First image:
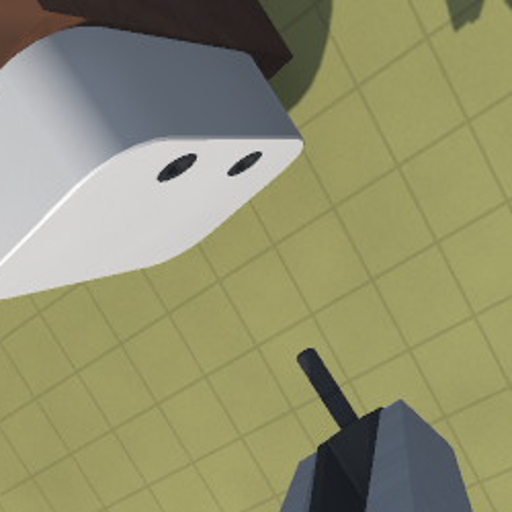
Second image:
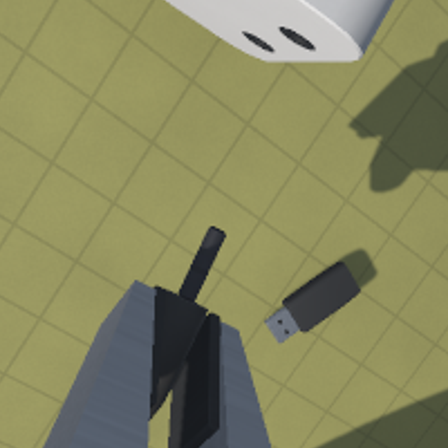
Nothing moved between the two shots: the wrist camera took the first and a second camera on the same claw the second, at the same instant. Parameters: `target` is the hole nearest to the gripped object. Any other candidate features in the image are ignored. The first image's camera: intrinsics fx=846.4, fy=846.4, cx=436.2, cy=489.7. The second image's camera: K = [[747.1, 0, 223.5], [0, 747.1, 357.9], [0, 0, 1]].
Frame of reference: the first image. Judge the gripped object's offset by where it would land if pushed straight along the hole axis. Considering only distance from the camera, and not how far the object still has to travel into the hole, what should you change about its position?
Move it farther from the camera
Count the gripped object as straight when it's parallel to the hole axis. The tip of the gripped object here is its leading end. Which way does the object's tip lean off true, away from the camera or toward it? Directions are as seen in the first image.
Away
